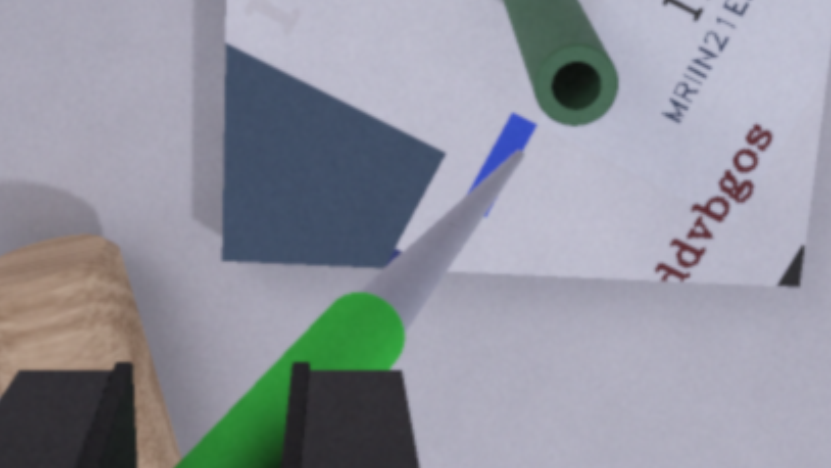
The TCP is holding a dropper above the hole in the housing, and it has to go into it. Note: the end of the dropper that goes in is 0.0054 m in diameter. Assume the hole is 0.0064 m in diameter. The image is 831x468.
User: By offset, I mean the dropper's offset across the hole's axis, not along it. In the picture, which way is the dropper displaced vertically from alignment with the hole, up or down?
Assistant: Up
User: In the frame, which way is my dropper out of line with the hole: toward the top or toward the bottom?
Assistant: top
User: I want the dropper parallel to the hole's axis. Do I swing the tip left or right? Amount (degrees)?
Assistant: Left, 17°
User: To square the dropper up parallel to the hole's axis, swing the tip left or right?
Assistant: Left
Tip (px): (519, 154)
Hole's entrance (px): (576, 85)
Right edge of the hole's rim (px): (601, 85)
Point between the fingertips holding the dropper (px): (215, 457)
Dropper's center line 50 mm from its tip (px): (385, 308)
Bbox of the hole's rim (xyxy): [551, 61, 601, 110]
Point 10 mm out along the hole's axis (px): (584, 104)
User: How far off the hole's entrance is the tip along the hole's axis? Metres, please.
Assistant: Can't tell exactly when looking along the axis: roughly 0.0360 to 0.0610 m. A side view would help.
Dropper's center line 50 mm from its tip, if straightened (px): (562, 315)
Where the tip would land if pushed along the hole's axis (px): (498, 74)
